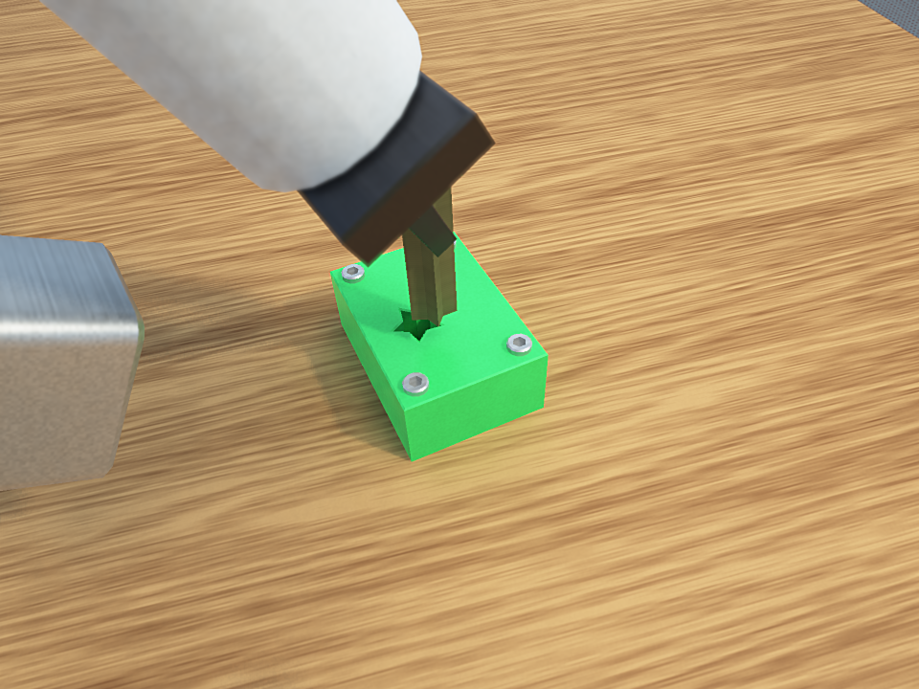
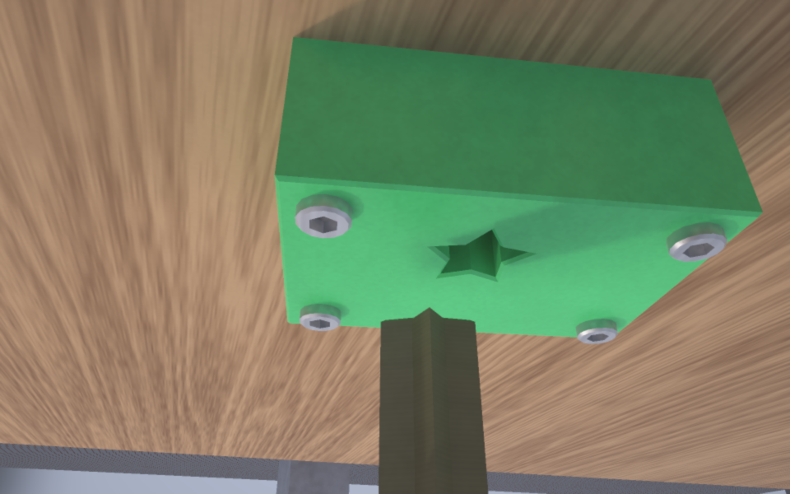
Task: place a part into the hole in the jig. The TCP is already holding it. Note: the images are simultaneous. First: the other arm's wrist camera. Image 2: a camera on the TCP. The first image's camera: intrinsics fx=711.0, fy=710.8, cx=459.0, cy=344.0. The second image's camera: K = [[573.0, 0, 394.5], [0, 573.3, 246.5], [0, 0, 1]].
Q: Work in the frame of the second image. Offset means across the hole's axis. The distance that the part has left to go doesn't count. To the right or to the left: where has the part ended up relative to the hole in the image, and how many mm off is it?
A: To the left, 7 mm

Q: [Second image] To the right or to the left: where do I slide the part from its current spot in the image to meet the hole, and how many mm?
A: To the right, 7 mm

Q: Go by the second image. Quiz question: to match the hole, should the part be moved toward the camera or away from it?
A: Toward it

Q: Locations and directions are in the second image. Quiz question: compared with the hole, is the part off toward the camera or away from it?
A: Away from it

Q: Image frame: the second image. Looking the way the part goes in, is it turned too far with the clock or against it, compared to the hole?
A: Against it

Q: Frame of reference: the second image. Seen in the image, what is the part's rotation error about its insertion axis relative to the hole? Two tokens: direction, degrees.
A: anticlockwise 7

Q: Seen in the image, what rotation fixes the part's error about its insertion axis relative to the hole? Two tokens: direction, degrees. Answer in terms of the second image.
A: clockwise 7
